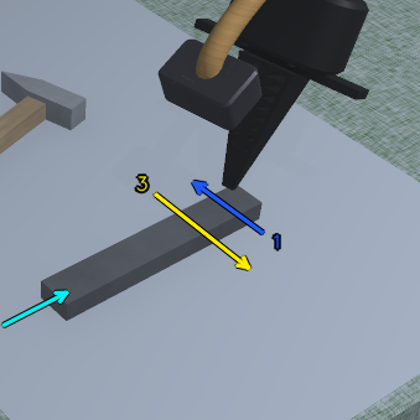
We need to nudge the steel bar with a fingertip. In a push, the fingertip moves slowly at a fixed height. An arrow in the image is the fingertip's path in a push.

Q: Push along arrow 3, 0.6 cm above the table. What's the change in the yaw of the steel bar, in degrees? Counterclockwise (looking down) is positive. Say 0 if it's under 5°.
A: -38

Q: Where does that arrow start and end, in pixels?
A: From (155, 194) to (248, 267)
